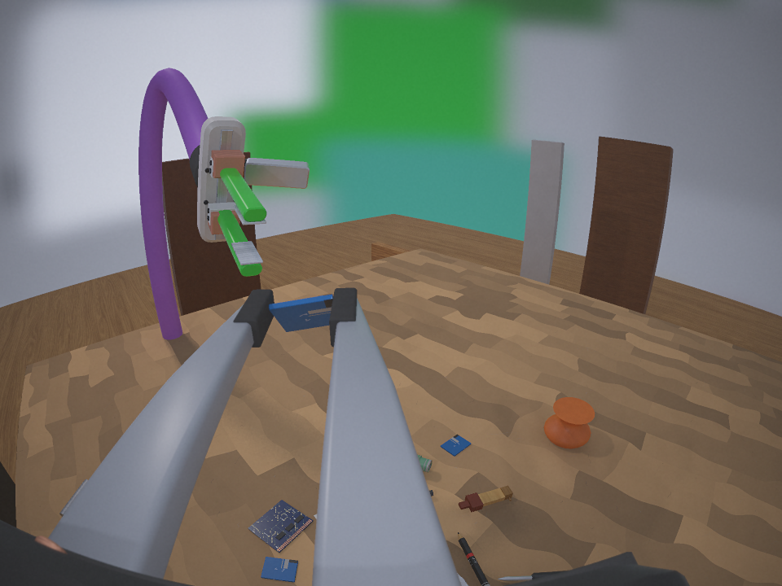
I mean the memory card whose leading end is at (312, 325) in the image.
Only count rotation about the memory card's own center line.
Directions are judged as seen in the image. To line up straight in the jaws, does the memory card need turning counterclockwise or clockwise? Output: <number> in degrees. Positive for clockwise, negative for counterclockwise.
8.8
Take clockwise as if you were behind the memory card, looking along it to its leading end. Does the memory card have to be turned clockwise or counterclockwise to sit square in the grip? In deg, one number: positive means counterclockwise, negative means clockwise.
-8.8
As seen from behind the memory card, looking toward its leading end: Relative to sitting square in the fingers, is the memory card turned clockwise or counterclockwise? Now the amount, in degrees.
8.8 degrees counterclockwise
